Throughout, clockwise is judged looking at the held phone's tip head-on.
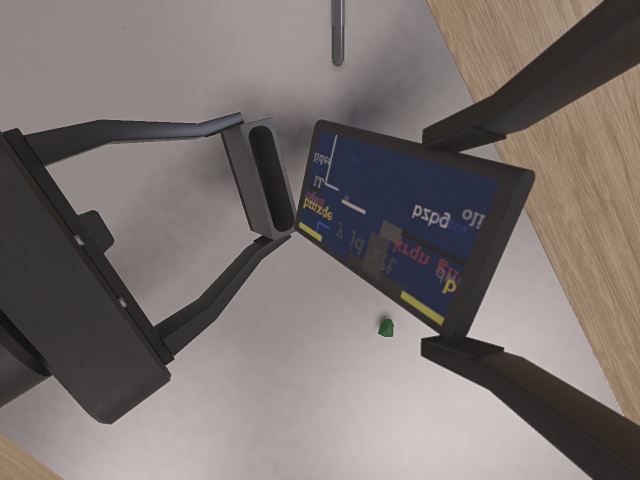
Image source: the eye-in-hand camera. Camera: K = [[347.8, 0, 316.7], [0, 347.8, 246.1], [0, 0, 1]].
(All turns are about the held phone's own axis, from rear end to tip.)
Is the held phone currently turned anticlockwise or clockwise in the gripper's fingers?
Clockwise
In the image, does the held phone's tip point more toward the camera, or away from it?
Away
